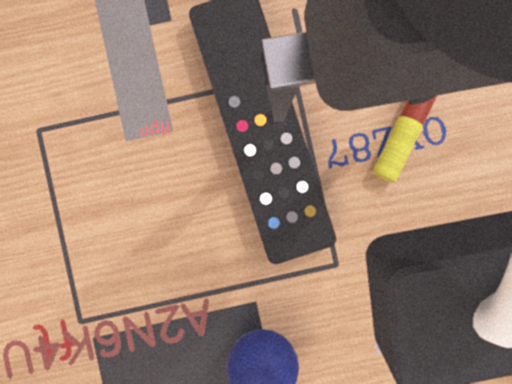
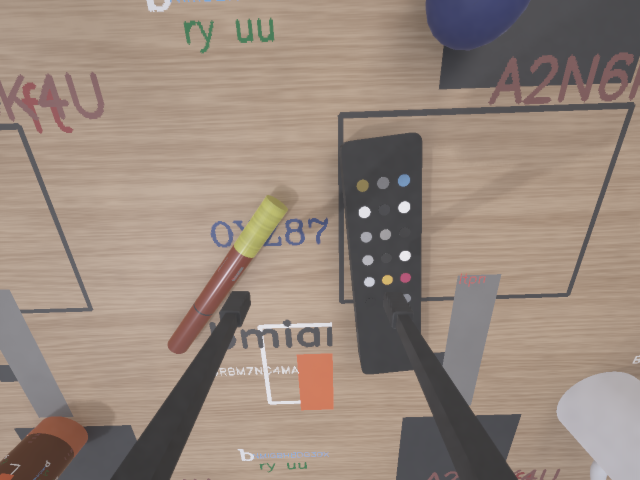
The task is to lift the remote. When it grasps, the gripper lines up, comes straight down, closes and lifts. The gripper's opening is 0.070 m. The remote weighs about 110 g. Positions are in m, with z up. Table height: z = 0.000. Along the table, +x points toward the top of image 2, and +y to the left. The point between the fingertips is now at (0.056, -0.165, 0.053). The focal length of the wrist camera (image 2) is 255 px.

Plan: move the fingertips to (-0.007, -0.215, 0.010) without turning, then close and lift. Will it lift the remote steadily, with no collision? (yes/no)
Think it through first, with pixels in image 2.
Open fingertips: (338, 338) and (428, 338)
Their height above the table: 0.010 m
Way in: clear.
The fingers overlap it by 0.009 m from their tips.
Width at the pads: 0.045 m
Once gripped, the pads press on it about 5° from head-on.
Weight: about 110 g
Center of mass: (383, 268), 0.060 m horizontally from the middle of where it's gripped
The pads can hold that.
Answer: yes

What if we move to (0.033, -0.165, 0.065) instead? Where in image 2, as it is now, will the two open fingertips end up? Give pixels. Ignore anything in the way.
(249, 350) and (384, 351)

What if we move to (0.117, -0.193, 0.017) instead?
(304, 172) and (425, 173)

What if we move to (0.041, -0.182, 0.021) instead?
(290, 292) and (395, 292)

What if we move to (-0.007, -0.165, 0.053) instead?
(260, 387) and (374, 388)
